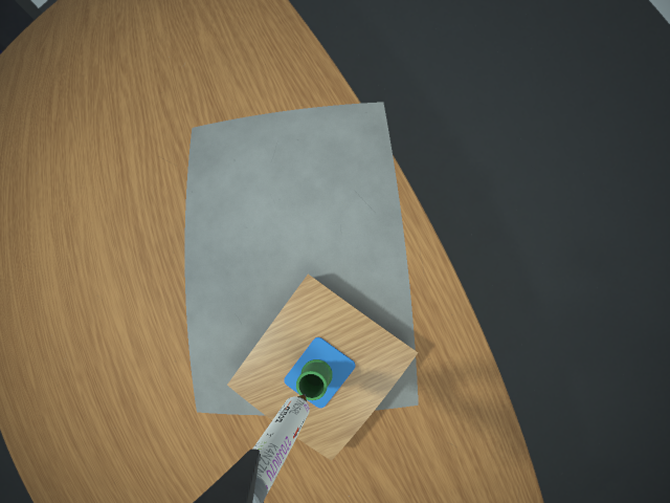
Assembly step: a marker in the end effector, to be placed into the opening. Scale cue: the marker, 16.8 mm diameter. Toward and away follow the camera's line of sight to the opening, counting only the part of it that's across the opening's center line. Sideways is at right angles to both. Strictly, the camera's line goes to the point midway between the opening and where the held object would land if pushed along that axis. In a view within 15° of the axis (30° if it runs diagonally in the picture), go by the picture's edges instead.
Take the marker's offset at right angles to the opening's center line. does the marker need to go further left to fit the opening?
no
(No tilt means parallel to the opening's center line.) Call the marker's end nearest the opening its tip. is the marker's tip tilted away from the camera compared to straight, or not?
no
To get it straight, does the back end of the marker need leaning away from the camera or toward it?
Toward the camera
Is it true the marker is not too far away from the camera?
No
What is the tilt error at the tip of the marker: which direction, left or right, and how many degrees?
Right, 1.7°
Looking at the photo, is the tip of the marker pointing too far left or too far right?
It's pointing too far right.
